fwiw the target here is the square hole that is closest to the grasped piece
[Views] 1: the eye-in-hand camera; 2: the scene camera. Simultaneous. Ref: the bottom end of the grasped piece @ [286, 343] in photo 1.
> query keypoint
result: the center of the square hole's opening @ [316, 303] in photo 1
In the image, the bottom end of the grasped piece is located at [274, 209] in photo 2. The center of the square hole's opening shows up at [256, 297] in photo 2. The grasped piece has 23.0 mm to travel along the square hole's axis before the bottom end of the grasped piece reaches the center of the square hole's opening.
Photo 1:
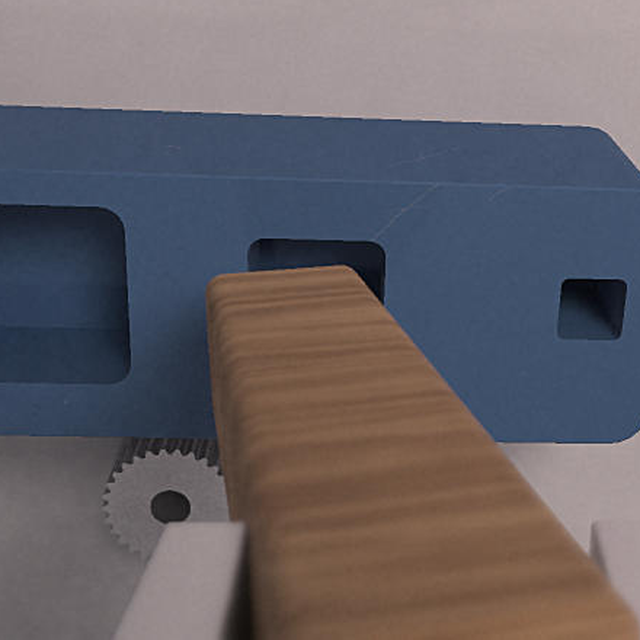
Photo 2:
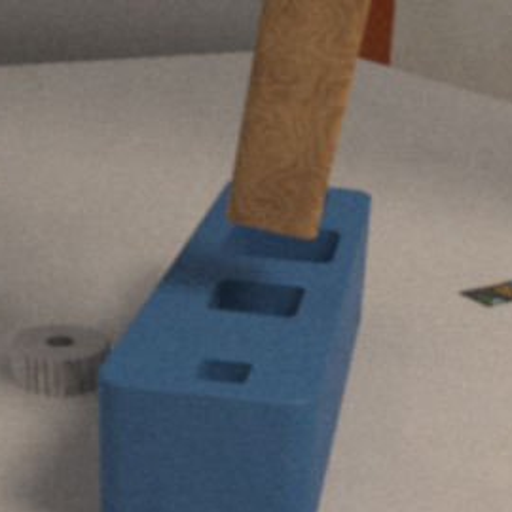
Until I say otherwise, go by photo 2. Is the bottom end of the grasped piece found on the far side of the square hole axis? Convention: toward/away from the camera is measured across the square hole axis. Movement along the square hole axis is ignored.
Yes
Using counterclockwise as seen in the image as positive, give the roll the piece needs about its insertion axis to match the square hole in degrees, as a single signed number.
-3
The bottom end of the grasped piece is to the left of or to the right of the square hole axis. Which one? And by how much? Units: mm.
Right, 3.5 mm
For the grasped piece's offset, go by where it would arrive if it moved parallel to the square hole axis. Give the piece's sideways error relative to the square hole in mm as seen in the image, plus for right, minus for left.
+3.5 mm
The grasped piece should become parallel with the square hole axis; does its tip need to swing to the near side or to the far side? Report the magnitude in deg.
Near side, 11°
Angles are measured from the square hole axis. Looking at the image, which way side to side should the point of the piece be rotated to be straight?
Right
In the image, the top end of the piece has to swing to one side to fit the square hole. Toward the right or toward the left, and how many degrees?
Toward the left, 8°
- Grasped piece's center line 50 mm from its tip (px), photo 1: [338, 468]
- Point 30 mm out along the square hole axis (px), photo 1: [308, 382]
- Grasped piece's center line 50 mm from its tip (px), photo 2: [313, 18]
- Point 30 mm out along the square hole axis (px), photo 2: [262, 185]
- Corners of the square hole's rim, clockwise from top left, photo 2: [220, 278], [306, 287], [295, 318], [203, 308]
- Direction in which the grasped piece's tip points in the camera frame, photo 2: [-0.21, 0.76, 0.61]
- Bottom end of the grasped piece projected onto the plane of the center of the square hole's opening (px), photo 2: [270, 294]
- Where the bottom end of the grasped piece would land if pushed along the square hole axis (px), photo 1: [294, 286]
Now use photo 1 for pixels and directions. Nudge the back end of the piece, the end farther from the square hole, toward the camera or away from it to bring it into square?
Away from it
